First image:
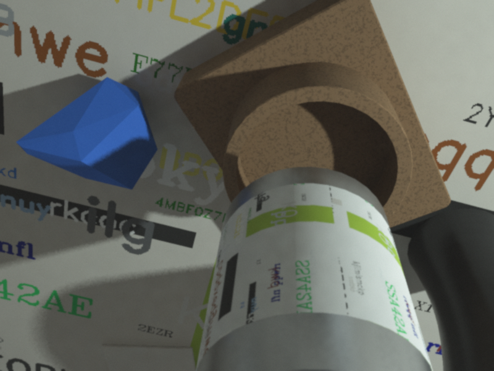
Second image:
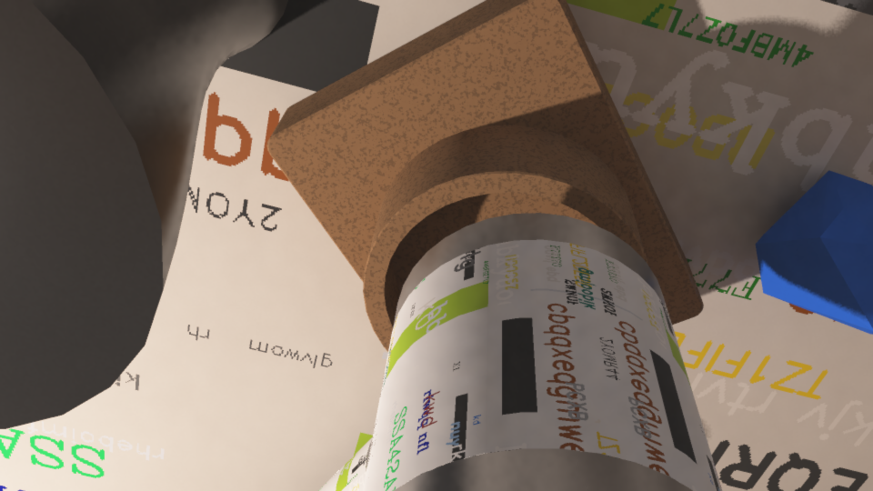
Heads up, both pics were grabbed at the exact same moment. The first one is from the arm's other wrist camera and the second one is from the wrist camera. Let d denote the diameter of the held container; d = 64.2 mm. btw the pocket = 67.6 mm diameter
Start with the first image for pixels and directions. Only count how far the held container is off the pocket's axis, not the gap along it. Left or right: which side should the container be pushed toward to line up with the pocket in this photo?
right

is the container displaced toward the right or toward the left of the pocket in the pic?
toward the left

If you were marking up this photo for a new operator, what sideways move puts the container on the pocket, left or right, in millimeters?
Right, 6.6 mm

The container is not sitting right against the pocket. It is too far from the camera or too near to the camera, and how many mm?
Too far from the camera, by 11.0 mm.
